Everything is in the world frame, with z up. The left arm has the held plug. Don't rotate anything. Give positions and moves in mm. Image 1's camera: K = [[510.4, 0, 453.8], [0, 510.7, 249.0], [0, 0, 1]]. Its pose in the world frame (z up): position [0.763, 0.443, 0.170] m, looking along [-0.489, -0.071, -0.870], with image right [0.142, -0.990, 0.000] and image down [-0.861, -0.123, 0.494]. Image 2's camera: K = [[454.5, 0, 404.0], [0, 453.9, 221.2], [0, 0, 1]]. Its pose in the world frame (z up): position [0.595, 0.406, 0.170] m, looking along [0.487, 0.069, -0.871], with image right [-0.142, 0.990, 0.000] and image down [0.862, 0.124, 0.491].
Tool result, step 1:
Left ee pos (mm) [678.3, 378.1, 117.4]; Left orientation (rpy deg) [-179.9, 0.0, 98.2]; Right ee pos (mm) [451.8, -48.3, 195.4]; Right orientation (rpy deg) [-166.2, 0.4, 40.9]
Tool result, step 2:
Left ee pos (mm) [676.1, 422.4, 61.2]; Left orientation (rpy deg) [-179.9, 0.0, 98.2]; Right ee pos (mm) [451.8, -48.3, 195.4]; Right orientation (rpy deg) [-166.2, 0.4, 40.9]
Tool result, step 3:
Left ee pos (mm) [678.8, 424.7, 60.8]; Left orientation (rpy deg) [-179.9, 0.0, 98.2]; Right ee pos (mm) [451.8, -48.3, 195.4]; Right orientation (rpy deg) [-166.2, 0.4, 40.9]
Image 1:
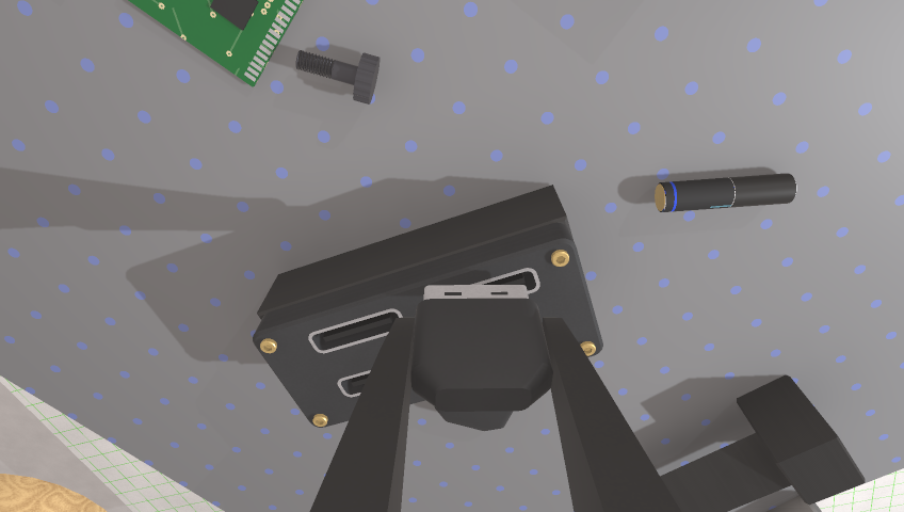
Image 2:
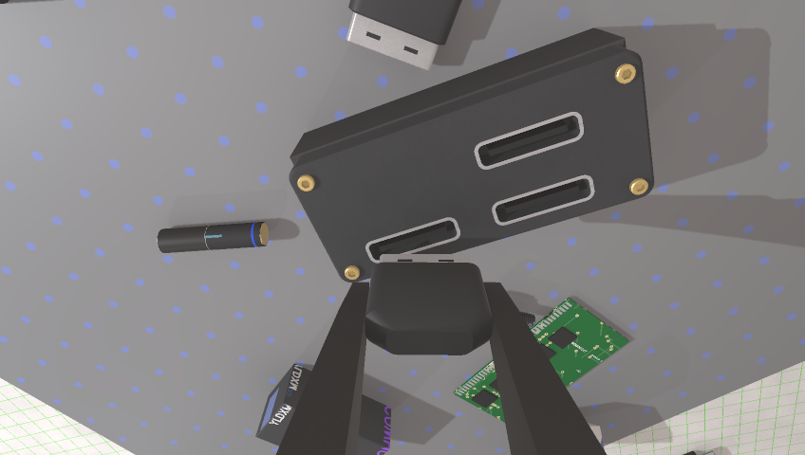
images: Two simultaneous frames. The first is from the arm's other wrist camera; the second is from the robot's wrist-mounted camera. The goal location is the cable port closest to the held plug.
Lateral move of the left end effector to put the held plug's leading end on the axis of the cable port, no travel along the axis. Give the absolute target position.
[675.1, 420.1, 60.8]
